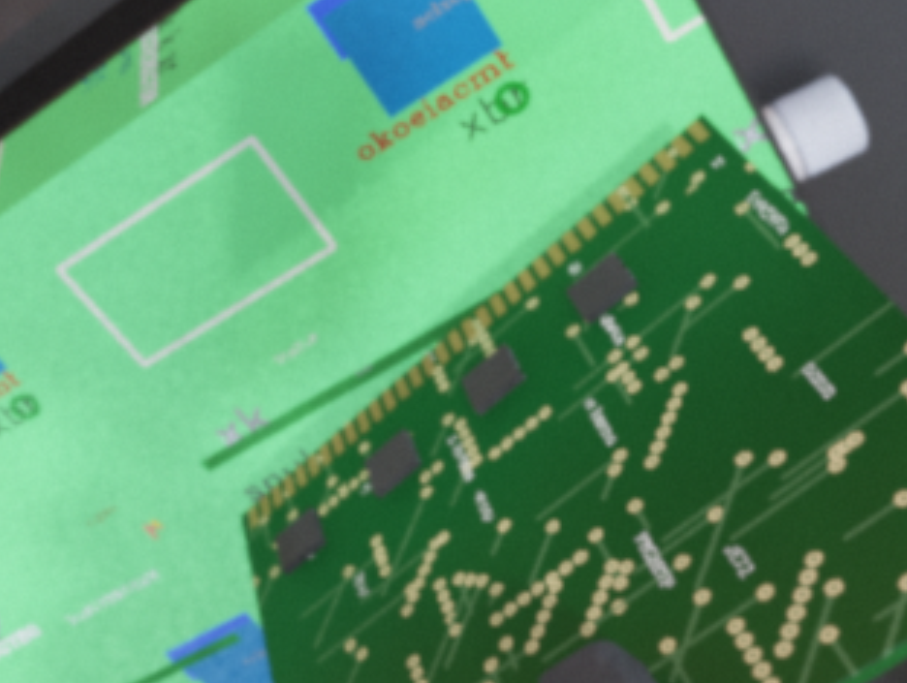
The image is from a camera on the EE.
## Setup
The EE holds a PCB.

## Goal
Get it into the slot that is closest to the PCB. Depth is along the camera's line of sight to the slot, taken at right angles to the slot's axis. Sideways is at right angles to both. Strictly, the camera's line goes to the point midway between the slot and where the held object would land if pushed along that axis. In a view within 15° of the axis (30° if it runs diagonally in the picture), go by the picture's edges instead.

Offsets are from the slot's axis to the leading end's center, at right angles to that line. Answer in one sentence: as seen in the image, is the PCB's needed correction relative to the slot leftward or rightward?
Its needed correction is leftward.
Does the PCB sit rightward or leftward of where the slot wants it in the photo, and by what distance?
Rightward, 2.2 mm
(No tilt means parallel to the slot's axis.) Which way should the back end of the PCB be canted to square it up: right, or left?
It should be canted left.
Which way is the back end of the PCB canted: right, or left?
It's canted right.
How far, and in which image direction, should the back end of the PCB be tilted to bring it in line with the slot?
4° to the left
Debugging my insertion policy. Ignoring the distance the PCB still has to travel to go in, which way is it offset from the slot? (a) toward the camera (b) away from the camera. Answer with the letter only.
a
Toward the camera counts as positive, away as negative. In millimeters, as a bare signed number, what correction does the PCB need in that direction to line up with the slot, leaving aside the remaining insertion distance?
-6.3
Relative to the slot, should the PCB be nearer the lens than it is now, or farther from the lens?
Farther
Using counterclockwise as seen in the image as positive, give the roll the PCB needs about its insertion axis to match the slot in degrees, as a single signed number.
-11
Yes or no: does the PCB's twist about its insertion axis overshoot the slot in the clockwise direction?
No
